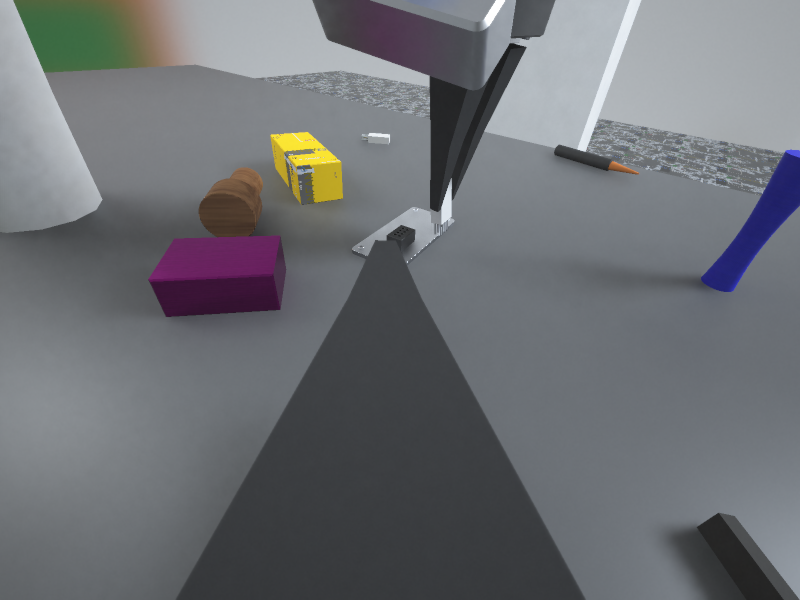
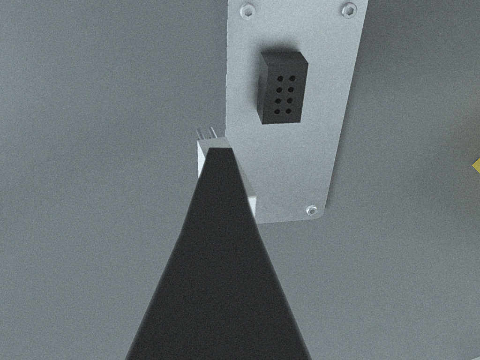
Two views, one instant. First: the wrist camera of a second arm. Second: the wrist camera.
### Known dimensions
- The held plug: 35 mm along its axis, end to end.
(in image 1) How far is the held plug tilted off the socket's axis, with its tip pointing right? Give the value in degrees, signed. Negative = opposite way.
8
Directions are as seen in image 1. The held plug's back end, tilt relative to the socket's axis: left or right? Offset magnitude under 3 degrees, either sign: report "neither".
left
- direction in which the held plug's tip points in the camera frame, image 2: [-0.30, -0.60, 0.75]
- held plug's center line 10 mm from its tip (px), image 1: (441, 218)
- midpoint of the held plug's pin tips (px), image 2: (204, 144)
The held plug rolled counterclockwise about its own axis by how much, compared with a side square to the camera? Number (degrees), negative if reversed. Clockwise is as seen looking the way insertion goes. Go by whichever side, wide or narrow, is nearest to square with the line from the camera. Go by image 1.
-26
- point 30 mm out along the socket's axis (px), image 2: (314, 153)
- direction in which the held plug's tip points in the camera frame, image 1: [0.07, 0.83, 0.56]
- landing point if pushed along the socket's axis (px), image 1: (440, 234)
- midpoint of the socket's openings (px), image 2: (284, 95)
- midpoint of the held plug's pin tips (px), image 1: (441, 231)
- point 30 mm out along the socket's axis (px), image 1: (404, 190)
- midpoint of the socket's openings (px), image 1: (401, 232)
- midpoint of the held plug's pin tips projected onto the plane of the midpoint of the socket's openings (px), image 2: (204, 140)
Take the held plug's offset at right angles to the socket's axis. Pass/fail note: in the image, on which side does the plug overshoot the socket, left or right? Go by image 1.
Right
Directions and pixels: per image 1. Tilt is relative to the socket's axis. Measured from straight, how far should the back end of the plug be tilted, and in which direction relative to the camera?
4°, toward the camera
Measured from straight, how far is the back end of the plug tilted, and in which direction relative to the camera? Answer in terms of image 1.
4°, away from the camera
